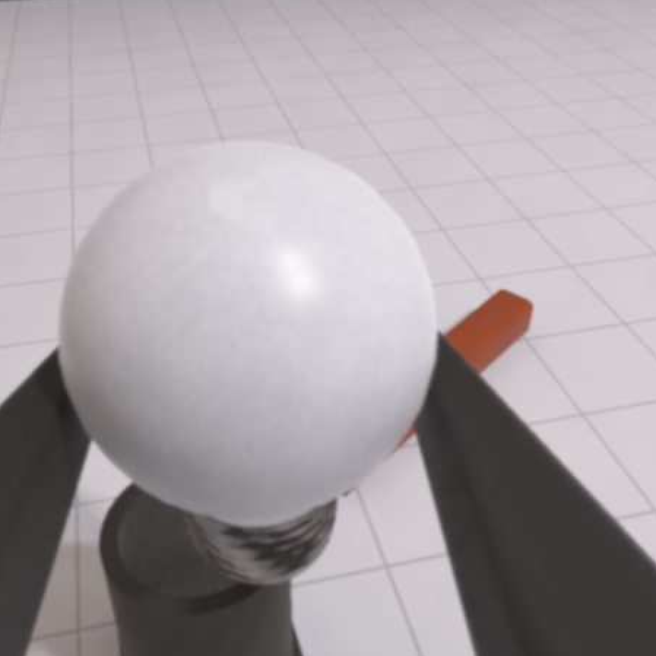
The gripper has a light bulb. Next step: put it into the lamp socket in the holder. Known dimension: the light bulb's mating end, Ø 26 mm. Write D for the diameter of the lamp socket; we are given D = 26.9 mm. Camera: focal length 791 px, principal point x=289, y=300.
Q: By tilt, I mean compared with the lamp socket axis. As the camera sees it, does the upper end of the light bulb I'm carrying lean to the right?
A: No
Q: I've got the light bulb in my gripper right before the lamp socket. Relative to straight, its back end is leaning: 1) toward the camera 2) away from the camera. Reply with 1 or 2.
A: 1
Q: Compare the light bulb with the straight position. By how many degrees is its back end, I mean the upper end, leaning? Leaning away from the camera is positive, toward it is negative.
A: -16°
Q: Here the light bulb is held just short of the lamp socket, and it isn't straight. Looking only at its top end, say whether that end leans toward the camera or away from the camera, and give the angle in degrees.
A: Toward the camera, 16°
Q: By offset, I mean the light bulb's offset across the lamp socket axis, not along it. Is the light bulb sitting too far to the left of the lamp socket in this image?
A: No
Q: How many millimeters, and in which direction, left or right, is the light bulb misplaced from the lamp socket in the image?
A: 12 mm, right
